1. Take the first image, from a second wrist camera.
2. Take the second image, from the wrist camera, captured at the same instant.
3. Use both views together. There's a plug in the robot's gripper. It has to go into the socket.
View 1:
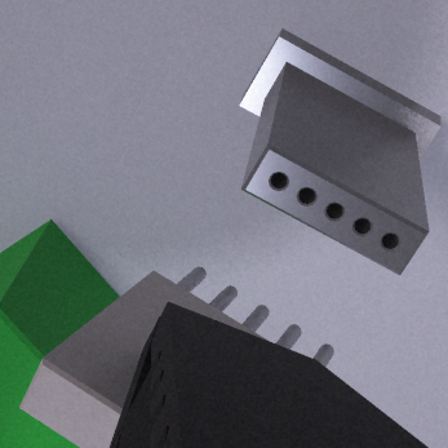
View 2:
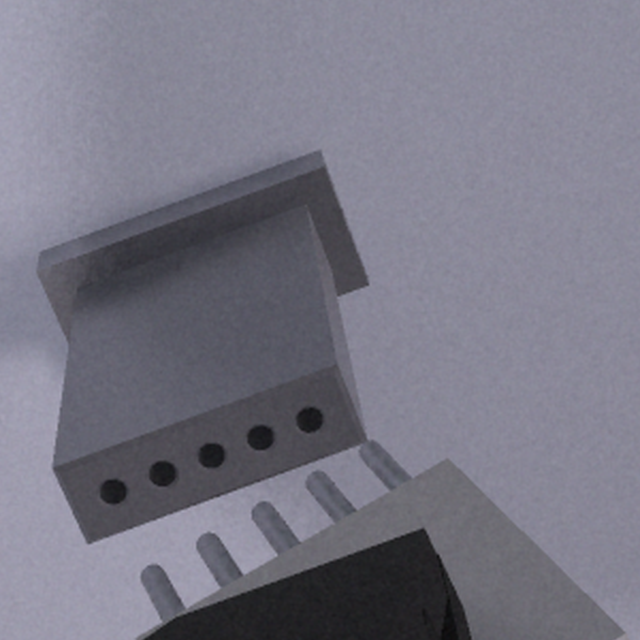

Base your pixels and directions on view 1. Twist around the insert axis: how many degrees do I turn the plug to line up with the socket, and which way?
3°, clockwise

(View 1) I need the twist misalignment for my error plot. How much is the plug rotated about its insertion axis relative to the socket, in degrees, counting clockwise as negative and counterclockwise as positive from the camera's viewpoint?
3°

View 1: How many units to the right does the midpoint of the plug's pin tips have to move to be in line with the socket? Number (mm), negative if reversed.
6.2

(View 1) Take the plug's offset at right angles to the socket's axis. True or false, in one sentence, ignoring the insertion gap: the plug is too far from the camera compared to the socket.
True, it is too far from the camera.

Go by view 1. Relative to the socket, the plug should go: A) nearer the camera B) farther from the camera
A

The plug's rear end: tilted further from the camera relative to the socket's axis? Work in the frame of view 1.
No

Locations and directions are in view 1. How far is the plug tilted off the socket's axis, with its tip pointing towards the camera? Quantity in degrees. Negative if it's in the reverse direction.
-7

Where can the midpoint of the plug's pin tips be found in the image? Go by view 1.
x=262, y=311

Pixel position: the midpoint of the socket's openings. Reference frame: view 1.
x=334, y=211

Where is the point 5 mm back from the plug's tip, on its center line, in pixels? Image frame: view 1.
x=246, y=330

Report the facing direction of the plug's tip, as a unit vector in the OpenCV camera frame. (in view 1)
[0.29, -0.16, 0.94]

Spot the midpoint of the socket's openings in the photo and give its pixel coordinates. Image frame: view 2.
x=211, y=457

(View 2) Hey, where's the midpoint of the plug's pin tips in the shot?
x=262, y=512

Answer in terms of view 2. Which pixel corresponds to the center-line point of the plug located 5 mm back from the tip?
x=288, y=548

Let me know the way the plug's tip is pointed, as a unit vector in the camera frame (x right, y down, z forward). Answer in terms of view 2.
[-0.36, -0.24, 0.90]

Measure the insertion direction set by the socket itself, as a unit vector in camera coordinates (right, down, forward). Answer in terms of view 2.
[-0.13, -0.32, 0.94]

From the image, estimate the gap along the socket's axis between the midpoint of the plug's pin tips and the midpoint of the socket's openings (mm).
19.7

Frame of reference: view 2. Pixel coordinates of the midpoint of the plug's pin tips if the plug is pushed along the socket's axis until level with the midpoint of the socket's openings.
x=250, y=371

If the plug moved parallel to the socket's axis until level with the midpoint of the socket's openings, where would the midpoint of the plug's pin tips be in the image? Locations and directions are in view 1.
x=276, y=227

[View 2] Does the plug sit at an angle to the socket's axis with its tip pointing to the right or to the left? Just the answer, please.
Left

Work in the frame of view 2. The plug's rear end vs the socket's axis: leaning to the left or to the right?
Right

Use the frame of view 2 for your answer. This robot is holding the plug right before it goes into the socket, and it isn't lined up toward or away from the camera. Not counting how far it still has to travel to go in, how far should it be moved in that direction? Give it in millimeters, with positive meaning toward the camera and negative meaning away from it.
-6.0 mm

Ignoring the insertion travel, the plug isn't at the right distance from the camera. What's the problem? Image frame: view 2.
It's too close to the camera.
